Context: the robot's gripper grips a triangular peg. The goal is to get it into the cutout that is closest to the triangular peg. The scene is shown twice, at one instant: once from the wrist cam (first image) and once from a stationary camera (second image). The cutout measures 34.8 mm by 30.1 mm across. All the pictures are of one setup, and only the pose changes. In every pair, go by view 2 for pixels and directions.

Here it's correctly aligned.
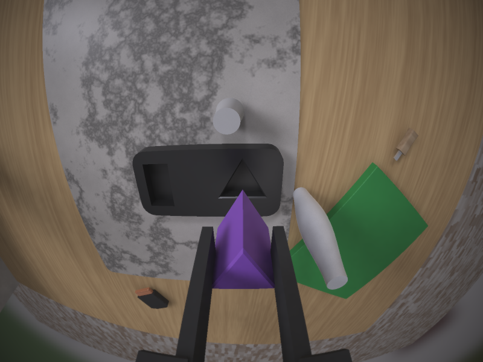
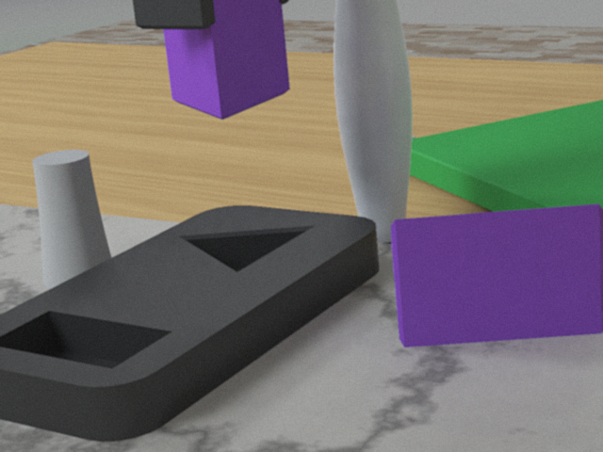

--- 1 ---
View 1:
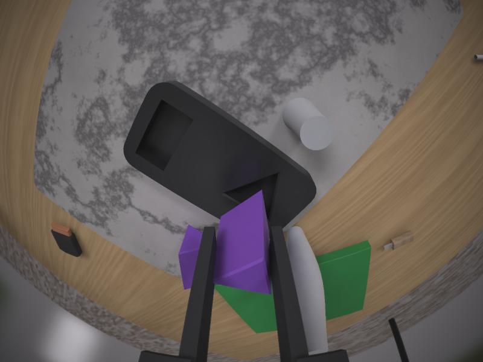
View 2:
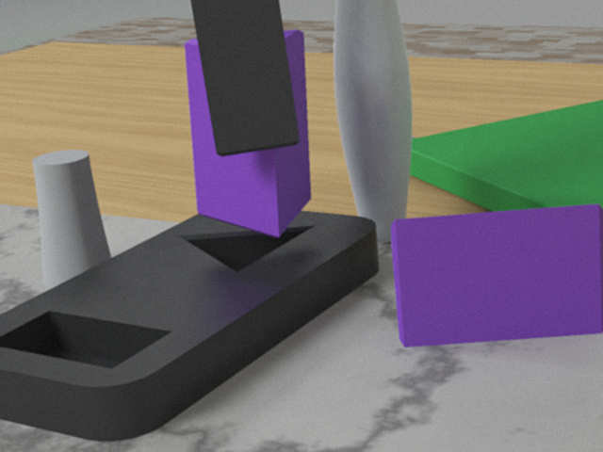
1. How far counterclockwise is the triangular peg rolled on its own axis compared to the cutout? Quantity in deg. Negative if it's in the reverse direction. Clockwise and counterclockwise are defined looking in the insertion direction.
17

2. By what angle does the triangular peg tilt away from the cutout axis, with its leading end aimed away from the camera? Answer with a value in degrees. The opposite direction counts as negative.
1

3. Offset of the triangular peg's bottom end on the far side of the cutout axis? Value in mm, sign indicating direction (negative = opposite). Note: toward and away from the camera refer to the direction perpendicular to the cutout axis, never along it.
-4

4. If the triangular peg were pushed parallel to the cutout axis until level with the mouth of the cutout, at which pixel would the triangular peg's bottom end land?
[265, 246]

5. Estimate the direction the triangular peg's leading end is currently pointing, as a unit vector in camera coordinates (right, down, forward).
[0.05, 0.95, 0.32]

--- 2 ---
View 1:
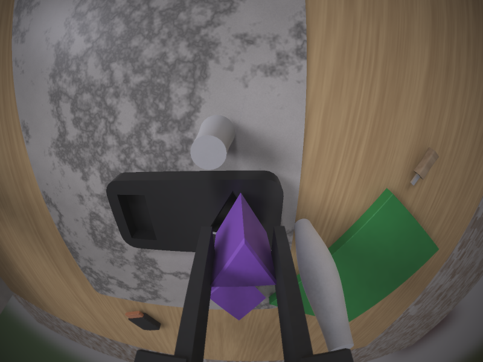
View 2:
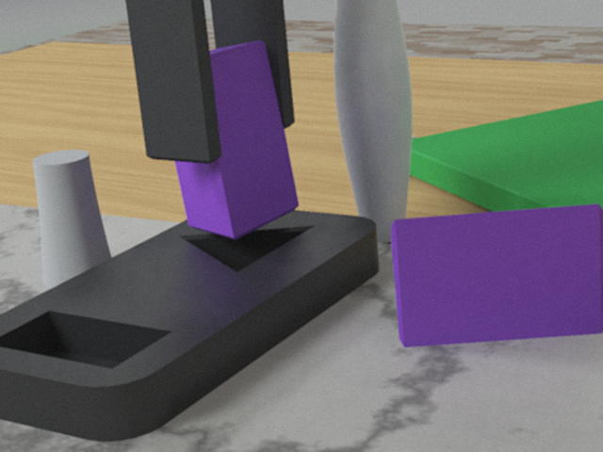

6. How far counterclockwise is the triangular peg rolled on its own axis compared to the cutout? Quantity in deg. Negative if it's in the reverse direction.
0

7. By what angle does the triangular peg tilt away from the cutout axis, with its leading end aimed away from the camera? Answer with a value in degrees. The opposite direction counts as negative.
-6

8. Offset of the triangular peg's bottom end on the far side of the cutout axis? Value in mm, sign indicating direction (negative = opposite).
6

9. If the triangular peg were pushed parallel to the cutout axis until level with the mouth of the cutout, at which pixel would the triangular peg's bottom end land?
[242, 237]

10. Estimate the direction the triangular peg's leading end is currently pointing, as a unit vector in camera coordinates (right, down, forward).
[0.19, 0.96, 0.21]

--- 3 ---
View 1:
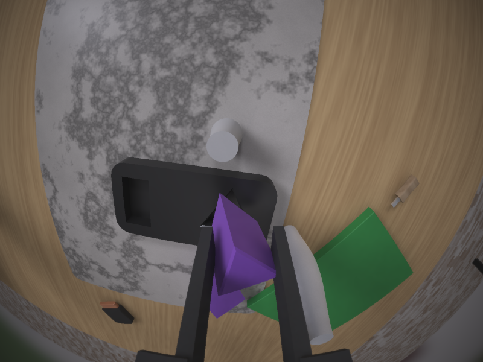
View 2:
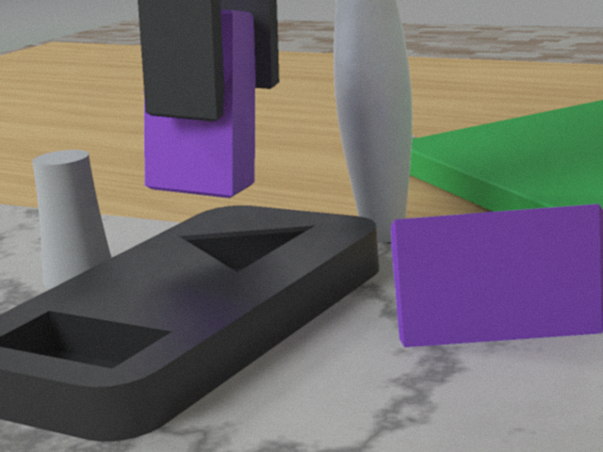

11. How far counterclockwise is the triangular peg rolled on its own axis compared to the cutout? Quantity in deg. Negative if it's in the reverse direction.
24

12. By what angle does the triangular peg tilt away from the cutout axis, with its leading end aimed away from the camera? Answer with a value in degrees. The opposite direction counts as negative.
-9

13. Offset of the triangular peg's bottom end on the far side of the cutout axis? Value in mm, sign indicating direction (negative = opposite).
5

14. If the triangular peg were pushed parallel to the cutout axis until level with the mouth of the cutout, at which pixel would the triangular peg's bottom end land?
[216, 241]

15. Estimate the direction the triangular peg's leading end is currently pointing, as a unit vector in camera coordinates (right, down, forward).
[-0.01, 0.99, 0.15]

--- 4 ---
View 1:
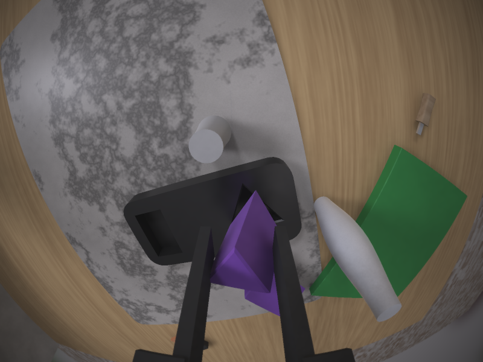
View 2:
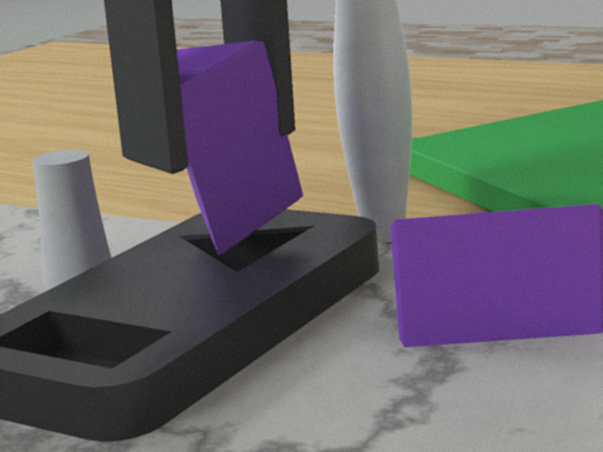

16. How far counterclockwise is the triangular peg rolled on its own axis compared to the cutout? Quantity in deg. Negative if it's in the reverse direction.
-15

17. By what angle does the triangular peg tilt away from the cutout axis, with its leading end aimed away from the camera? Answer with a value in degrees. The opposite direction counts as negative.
12

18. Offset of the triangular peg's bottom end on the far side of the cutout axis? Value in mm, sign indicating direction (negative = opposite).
3

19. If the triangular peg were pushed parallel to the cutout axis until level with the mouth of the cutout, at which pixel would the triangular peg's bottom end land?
[242, 240]

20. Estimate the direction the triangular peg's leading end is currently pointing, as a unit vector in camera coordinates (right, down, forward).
[0.22, 0.84, 0.50]

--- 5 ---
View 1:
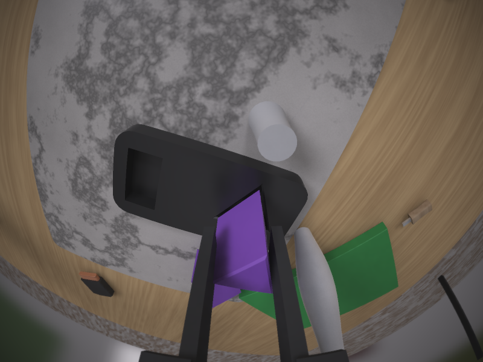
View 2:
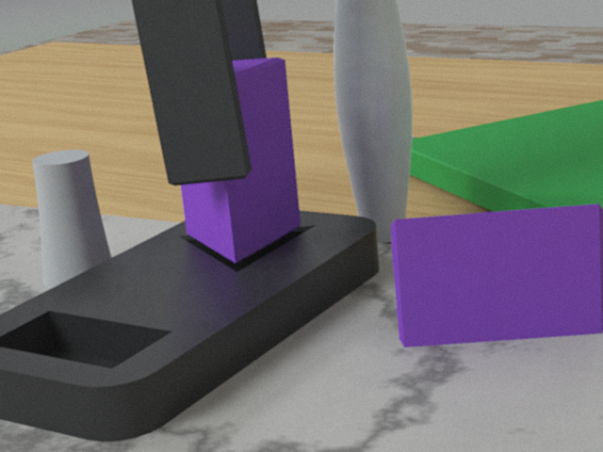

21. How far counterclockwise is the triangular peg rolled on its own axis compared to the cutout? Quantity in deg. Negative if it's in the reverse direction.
0

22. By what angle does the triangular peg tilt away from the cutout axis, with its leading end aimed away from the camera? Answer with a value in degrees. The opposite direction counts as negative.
0

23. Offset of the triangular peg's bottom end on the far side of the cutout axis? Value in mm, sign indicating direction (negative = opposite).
0

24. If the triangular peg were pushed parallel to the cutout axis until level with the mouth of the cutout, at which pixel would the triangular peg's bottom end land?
[241, 244]

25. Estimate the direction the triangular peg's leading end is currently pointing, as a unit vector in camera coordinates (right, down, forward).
[0.09, 0.95, 0.31]
